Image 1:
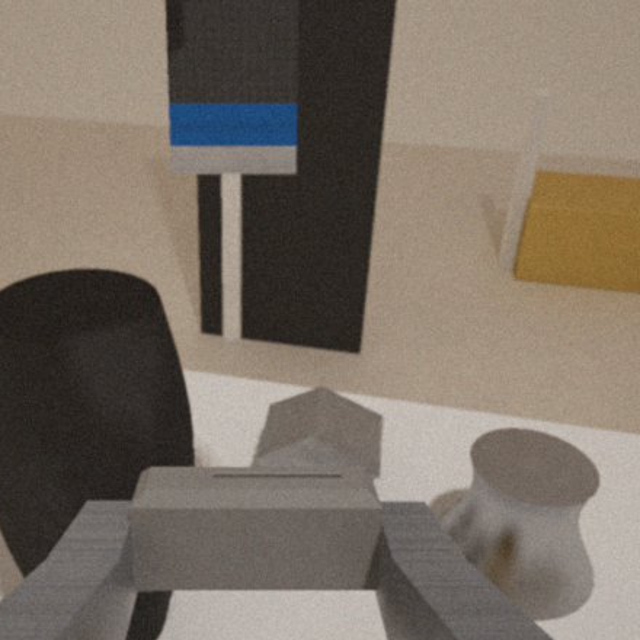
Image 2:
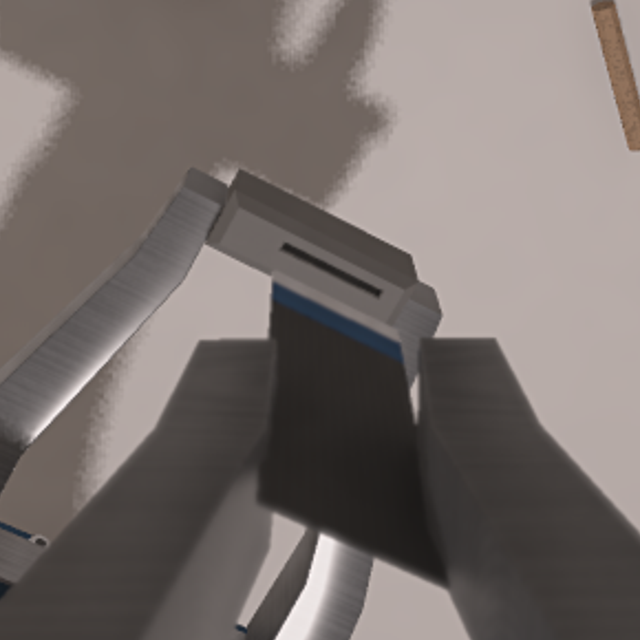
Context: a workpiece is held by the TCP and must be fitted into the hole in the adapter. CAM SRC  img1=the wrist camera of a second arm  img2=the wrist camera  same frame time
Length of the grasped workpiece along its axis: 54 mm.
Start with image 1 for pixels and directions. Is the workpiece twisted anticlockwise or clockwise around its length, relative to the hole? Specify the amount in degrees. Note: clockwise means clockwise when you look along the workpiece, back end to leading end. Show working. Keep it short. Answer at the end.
Across its leading end, its midline runs from (173, 173) to (293, 173)
Matched to the hole, that would run from (173, 173) to (293, 173)
So it's rolled about 0°
Answer: 0 deg
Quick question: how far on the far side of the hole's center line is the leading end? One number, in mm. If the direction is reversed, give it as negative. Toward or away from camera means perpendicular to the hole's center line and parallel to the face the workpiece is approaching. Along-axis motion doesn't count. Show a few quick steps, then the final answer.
Image 1: leading end at (233, 173), hole at (276, 474)
Image 2: leading end at (335, 301), hole at (332, 270)
Let g be the gap along the axis, d the offset away from image 1's camera, and s the offset to the right in image 1
s ≈ -6.6 mm
In image 1 it looks 44.4 mm out along the axis: 0.89 g + 0.45 d + 0.02 s = 44.4
In image 2 it looks 4.2 mm out along the axis: 0.36 g - 0.79 d + 0.5 s = 4.2
Solving: g = 44.6 mm, d = 10.8 mm
Answer: +10.8
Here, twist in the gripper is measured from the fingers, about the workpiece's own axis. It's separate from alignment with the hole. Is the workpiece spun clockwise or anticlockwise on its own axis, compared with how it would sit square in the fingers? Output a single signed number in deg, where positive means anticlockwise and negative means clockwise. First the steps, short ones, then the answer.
Across its leading end, its midline runs from (173, 173) to (293, 173)
Square in the fingers, that would run from (177, 175) to (285, 171)
So it's rolled about 29° clockwise
Answer: -29
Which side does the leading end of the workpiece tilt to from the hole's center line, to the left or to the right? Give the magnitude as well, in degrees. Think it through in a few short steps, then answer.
Leading end at (233, 173)
20 mm back along its center line: (232, 28)
If it were straight, that would be at (232, 28)
The difference has a component of 0.0 px to the left
At about 7.06 px/mm, that's 0.0 / 7.06 = 0.0 mm
Its back end leans asin(0.0 / 20) = 0° that way
Answer: 0 deg
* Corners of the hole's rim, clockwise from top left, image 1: (213, 472), (339, 472), (341, 476), (212, 477)
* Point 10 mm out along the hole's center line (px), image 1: (277, 414)
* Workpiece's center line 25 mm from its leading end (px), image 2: (342, 389)
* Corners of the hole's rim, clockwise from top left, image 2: (284, 242), (382, 291), (378, 297), (280, 249)
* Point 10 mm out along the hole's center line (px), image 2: (333, 291)
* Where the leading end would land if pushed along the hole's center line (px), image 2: (327, 202)
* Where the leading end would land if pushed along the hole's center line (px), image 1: (235, 445)
